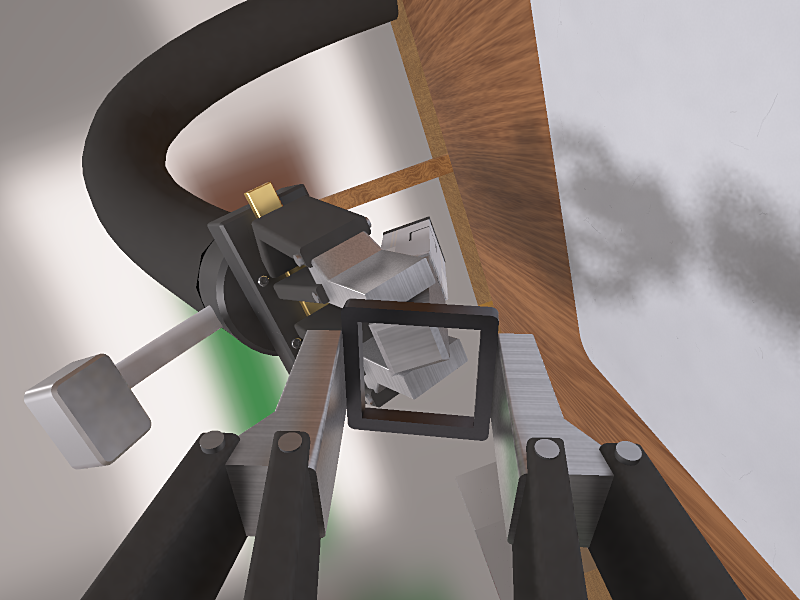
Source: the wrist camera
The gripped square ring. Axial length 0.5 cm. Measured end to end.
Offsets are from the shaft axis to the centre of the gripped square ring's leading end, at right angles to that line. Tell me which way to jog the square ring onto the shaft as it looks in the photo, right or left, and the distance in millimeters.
Left, 3 millimeters

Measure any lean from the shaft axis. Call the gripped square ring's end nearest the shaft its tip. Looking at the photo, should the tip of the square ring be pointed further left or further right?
It should be pointed further left.

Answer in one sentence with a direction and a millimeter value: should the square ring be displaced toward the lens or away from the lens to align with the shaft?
It should be displaced 8 mm away from the lens.

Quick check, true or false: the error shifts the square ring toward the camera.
True

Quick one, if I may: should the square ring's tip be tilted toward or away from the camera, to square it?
Away

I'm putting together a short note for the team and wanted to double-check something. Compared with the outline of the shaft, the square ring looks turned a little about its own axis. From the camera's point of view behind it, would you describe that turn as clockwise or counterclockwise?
Clockwise

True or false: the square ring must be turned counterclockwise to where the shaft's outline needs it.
True

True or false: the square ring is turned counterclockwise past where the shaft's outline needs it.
False
